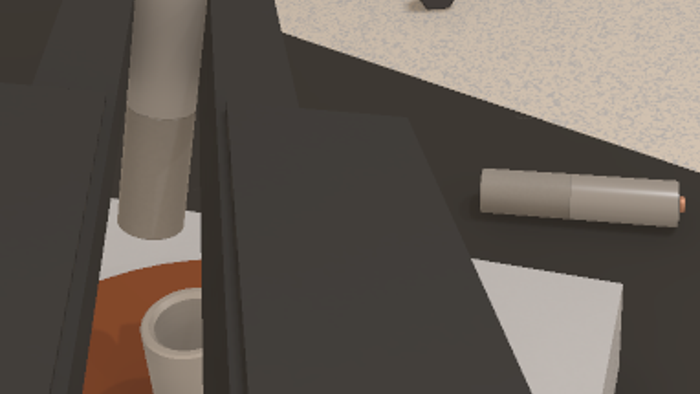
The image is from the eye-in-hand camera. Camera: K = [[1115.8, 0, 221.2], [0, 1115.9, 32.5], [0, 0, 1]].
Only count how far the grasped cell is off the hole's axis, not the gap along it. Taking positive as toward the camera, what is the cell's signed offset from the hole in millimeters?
-2 mm

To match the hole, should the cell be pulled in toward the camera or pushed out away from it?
Pulled in

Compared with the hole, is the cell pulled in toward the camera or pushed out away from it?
Pushed out

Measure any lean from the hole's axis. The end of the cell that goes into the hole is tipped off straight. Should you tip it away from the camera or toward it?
away

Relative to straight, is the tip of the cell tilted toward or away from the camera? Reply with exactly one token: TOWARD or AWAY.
TOWARD

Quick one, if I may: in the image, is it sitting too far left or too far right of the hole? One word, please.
left

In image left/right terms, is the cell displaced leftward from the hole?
Yes

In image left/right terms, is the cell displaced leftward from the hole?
Yes

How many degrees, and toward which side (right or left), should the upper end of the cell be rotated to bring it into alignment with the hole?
14° to the left
